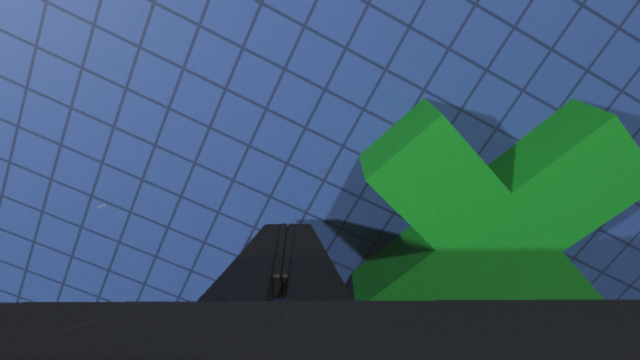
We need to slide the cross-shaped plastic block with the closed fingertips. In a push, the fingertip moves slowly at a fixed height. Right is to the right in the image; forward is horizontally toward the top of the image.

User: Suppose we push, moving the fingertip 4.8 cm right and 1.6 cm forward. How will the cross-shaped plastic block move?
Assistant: It slides, and turns clockwise by about 25° (seen from above).

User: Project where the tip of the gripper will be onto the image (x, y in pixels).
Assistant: [450, 184]

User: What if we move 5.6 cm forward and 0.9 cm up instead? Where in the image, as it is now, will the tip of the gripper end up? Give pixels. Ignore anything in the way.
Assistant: [278, 46]

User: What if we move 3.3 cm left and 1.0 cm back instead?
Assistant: [185, 260]

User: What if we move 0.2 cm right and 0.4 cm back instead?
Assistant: [294, 244]

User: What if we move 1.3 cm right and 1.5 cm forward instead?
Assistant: [331, 189]
